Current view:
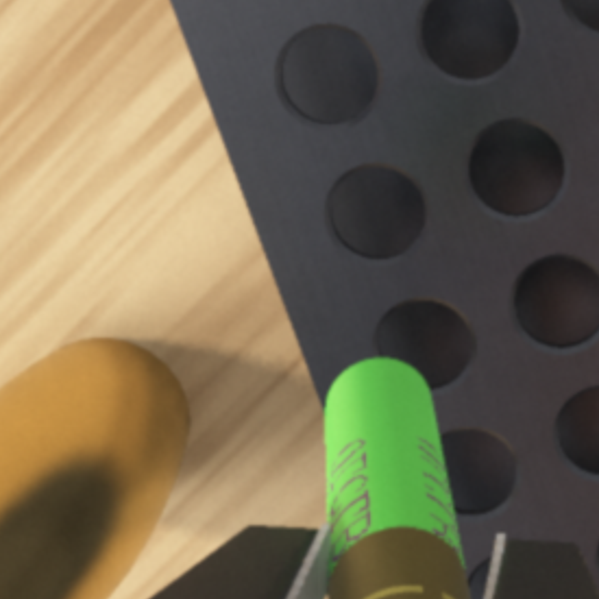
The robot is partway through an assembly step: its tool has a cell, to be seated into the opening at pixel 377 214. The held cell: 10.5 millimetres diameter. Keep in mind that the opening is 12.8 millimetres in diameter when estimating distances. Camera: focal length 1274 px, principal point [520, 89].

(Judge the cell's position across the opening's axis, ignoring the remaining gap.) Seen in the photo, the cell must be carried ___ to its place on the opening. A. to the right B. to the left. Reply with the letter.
B
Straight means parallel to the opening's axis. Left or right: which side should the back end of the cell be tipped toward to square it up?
Left
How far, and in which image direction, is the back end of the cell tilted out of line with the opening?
8.9° to the right
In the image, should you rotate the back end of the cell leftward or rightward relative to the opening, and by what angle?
Leftward, 8.9°
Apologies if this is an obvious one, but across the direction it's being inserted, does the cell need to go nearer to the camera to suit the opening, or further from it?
nearer
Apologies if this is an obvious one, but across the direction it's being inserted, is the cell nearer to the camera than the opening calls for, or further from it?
further
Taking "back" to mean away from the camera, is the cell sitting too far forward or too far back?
too far back
